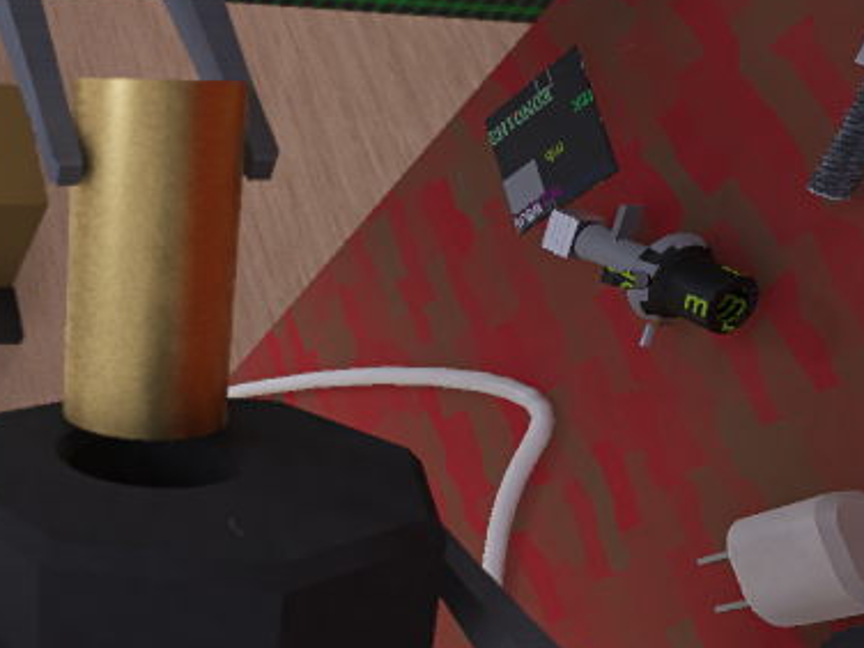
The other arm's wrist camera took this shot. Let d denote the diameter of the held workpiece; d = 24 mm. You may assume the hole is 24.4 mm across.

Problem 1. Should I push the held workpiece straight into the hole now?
No. Move the held workpiece 1.7 mm to the right and 6.9 mm toward the viewer. Then push it straight in.
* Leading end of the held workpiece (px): (144, 414)
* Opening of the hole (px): (154, 450)
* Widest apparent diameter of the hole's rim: 171 px
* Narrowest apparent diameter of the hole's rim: 59 px
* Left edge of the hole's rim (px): (69, 446)
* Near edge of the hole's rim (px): (153, 482)
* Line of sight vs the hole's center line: 70 degrees
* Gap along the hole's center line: 3.0 mm
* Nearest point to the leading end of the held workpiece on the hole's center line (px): (155, 430)
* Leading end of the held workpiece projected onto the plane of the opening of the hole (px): (143, 433)
